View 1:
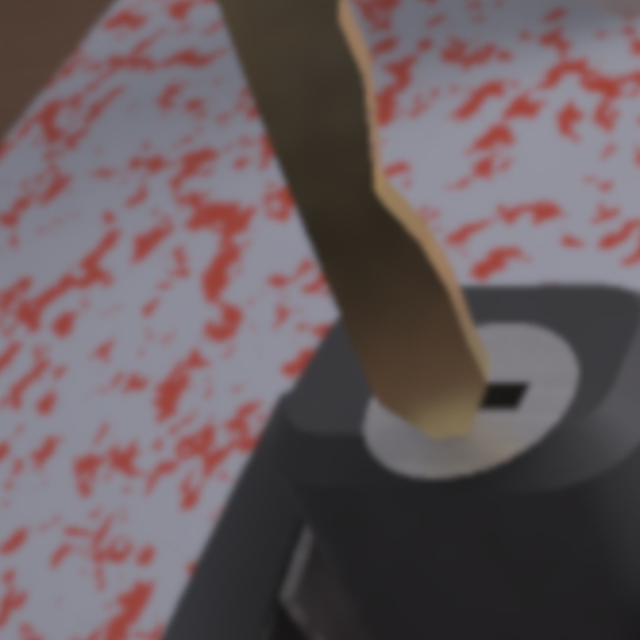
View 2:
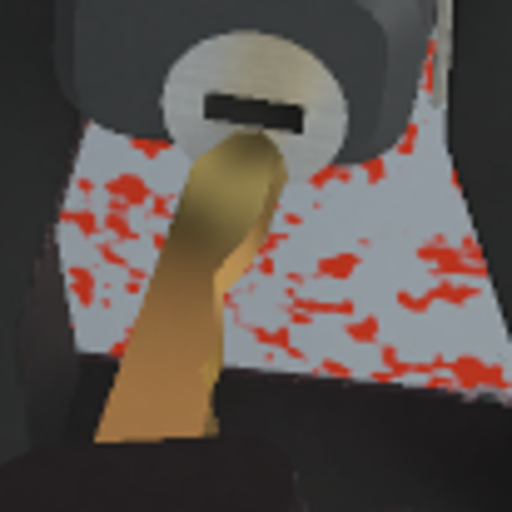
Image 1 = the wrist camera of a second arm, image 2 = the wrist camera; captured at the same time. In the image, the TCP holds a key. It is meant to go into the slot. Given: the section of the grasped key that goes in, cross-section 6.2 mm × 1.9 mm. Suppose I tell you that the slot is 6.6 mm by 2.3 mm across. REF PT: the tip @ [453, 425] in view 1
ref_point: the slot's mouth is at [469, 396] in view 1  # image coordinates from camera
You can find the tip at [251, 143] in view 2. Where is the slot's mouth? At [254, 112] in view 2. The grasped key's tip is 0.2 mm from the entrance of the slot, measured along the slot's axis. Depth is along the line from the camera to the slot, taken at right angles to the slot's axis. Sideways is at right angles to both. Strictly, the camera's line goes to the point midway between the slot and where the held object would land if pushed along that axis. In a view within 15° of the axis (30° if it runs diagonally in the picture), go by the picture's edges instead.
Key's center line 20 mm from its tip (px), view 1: [327, 96]
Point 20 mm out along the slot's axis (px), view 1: [348, 73]
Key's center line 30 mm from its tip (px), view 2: [149, 460]
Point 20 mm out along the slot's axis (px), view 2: [187, 308]
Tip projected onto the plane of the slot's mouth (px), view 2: [251, 141]
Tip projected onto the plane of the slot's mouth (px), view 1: [454, 427]
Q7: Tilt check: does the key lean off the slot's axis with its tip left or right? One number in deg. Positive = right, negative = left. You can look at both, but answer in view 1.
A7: 0
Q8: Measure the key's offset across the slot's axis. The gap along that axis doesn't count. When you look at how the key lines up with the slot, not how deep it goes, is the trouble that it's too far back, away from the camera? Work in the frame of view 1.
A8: No
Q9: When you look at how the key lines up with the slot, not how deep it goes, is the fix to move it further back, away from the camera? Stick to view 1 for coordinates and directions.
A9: Yes
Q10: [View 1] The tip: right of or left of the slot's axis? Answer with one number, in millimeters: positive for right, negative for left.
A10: -1.4
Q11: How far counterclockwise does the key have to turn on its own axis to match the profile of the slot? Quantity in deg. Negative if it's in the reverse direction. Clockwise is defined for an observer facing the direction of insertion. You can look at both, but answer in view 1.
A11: -16
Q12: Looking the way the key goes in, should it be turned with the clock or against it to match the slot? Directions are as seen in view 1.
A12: With it
